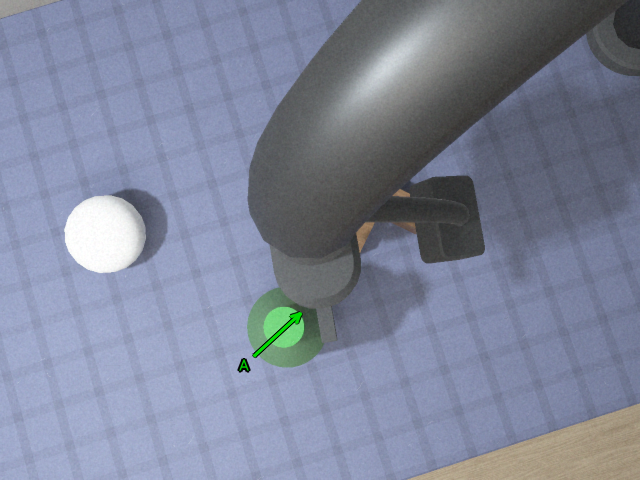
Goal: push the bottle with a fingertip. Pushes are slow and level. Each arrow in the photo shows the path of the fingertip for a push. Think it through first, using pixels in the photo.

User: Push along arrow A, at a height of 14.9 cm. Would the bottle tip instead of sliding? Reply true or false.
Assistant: Center of mass: (290, 326)
Path: (254, 355) to (299, 314)
The push is 14.9 cm up, and the edge of the base is 3.1 cm past the center of mass.
Tipping takes table friction over about 0.2, and most tables have more.
Answer: true
